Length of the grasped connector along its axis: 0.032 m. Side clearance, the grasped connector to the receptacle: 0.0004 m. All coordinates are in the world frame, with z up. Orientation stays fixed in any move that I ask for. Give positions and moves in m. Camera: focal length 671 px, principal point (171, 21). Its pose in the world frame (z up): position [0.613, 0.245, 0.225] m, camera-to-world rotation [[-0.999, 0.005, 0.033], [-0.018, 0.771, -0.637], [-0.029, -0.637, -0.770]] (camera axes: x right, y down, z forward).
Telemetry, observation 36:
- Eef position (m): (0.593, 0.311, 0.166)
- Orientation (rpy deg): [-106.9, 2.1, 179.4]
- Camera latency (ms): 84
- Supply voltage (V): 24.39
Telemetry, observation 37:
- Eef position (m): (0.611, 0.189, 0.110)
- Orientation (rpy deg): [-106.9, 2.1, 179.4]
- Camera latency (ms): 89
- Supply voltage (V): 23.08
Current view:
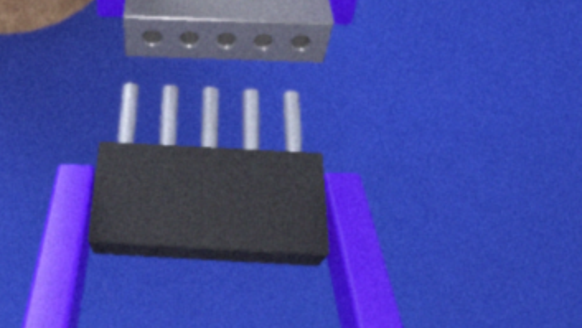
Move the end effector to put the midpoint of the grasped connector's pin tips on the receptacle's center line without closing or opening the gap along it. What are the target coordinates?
(0.607, 0.189, 0.110)
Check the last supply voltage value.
23.08 V
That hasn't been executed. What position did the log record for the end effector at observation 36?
(0.593, 0.311, 0.166)
